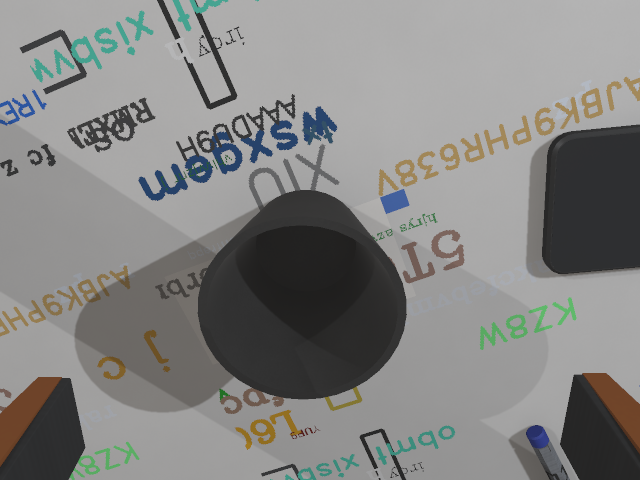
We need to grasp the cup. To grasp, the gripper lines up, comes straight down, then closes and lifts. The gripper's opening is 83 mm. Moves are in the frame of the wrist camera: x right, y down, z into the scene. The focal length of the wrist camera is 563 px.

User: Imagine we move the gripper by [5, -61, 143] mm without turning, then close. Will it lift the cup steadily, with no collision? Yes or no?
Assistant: No

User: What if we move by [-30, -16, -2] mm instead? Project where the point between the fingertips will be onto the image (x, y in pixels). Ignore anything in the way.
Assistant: [143, 319]

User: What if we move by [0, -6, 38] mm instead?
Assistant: [321, 338]

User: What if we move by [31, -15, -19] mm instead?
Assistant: [548, 341]

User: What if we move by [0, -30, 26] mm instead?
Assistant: [321, 234]

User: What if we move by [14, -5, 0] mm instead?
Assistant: [402, 379]
